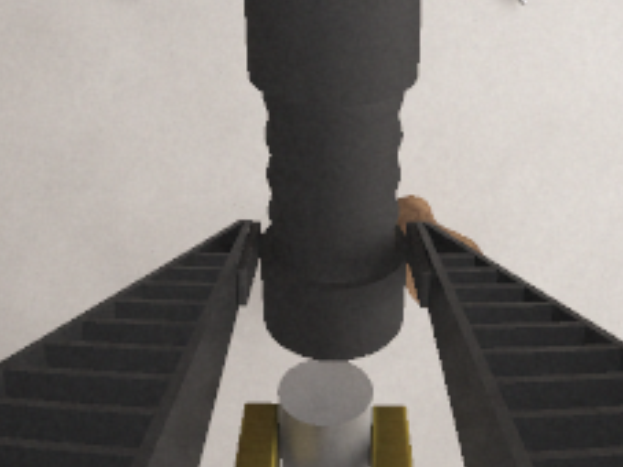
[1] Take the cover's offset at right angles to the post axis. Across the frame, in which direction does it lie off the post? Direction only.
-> right
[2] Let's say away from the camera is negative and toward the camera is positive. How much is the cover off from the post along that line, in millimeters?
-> -6.3 mm
